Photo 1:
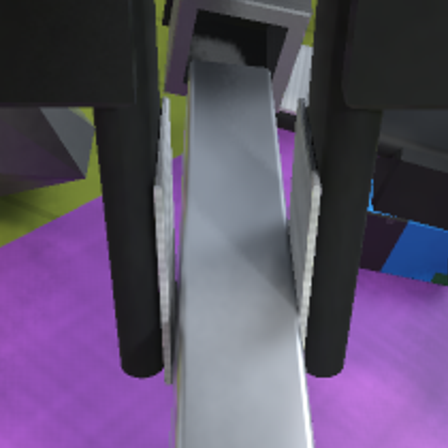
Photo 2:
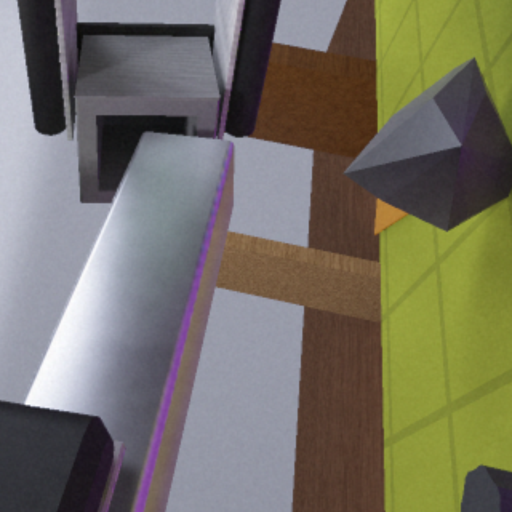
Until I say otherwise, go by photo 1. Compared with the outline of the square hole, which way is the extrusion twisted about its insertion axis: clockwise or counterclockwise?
It's twisted counterclockwise.
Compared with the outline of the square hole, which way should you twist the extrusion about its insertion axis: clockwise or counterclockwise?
Twist it clockwise.
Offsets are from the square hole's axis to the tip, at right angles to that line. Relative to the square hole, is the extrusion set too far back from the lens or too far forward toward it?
Too far back from the lens, 7 mm.
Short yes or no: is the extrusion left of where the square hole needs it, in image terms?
Yes
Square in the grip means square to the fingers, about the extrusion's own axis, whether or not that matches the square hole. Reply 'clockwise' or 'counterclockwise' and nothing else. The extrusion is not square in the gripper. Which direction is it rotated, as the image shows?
clockwise
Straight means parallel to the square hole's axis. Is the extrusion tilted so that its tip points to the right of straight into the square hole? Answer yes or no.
no
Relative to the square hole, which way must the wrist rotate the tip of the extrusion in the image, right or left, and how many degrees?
Right, 2 degrees
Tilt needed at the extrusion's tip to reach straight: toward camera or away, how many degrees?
Toward, 16°
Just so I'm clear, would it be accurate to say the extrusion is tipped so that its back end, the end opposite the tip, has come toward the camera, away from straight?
Yes
